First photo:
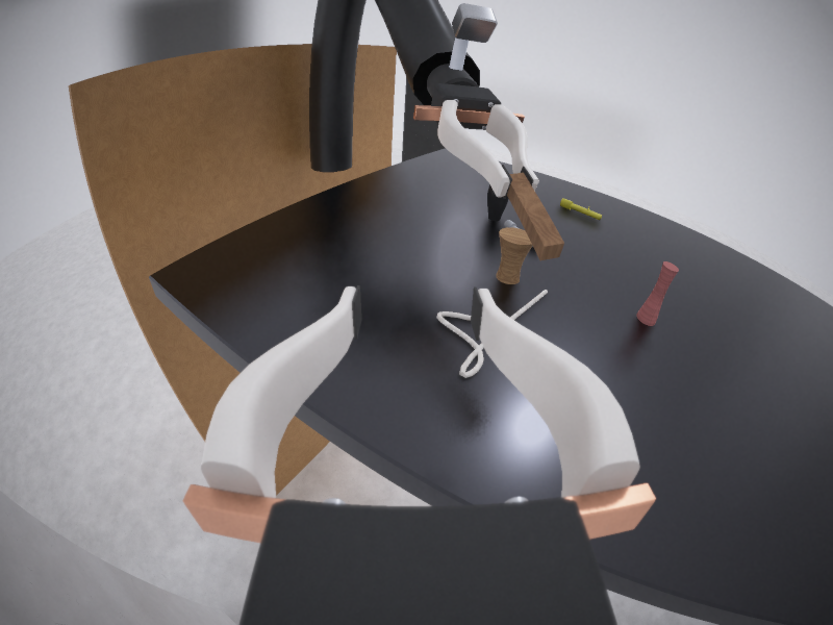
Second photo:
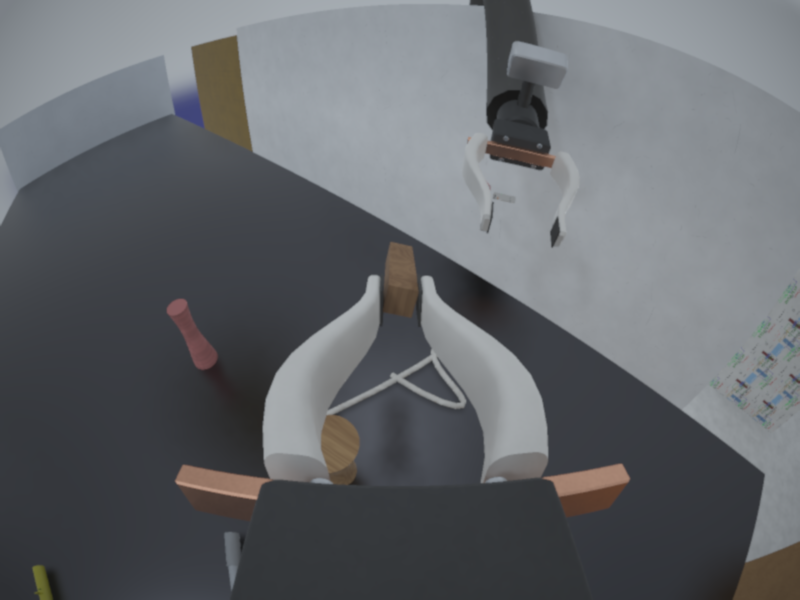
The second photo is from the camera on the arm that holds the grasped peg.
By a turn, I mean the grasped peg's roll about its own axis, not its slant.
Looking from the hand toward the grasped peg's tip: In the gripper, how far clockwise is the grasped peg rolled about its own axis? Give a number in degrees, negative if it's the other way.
12.0

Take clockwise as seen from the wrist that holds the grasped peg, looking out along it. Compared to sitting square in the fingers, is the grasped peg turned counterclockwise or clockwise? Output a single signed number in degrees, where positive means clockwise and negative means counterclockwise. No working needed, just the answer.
12.0

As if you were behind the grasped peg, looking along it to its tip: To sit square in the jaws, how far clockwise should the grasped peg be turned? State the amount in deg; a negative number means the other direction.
-12.0

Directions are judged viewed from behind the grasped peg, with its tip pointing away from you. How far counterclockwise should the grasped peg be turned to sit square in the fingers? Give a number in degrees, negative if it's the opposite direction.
12.0
